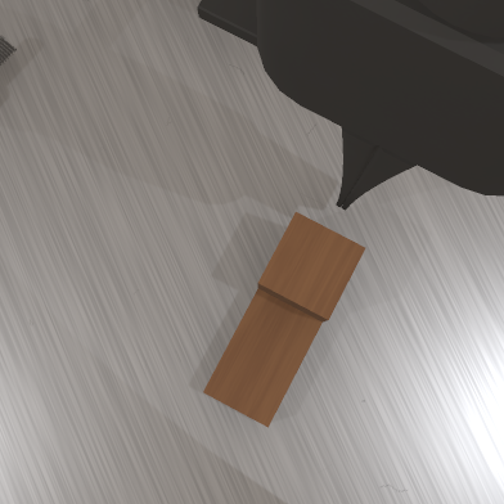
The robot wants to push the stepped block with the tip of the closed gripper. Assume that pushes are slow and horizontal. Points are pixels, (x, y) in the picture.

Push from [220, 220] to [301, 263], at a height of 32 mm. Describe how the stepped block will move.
It slides, and turns clockwise by about 15° (seen from above).
